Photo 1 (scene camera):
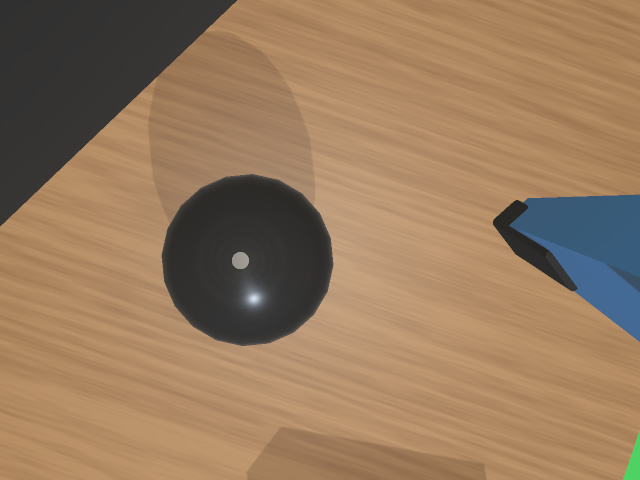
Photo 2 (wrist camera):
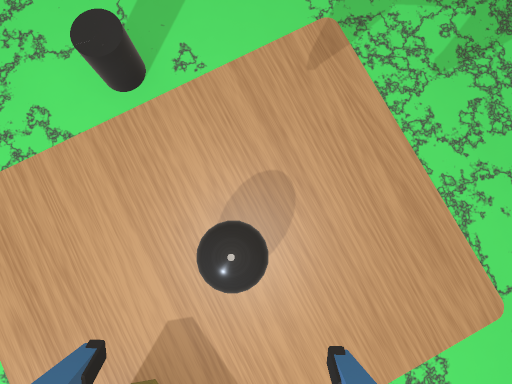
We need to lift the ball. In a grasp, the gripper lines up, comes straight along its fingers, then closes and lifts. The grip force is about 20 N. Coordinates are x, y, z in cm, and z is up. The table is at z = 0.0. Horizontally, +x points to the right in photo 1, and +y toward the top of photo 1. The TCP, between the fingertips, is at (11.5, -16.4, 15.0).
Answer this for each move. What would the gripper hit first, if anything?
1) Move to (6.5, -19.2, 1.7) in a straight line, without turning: The ball
